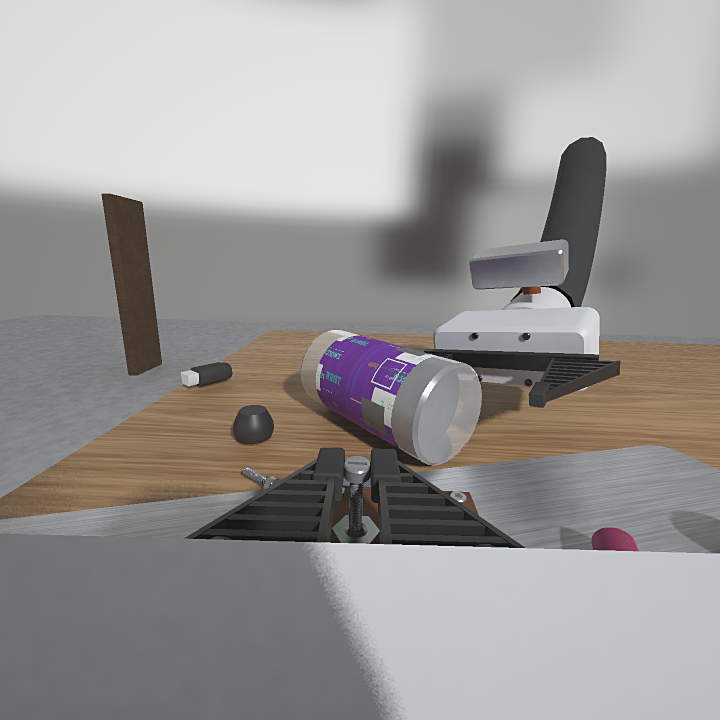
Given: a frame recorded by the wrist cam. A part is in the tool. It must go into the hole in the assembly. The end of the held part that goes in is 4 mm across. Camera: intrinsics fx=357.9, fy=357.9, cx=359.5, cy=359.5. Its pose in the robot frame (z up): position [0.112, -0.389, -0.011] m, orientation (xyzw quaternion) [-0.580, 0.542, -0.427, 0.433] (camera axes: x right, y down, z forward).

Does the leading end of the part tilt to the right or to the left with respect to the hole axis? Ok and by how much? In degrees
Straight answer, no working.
left, 1°
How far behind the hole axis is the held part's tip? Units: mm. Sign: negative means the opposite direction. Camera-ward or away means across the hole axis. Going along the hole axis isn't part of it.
0
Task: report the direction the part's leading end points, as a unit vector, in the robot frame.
[0.09, 0.01, -1.00]
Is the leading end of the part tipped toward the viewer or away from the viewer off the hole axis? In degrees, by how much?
away, 5°
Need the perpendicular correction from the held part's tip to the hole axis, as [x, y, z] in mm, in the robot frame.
[-0.1, -0.3, 0.0]
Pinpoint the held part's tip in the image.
[355, 525]
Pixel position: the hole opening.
[356, 529]
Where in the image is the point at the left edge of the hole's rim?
[347, 529]
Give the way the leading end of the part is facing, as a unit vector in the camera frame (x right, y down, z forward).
[-0.04, 0.94, 0.35]
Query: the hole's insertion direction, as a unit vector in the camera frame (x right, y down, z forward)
[-0.03, 0.96, 0.26]
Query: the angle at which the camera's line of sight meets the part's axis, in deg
45°
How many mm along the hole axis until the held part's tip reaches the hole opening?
1 mm
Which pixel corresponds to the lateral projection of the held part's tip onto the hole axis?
[356, 526]
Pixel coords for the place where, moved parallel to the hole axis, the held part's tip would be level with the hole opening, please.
[354, 529]
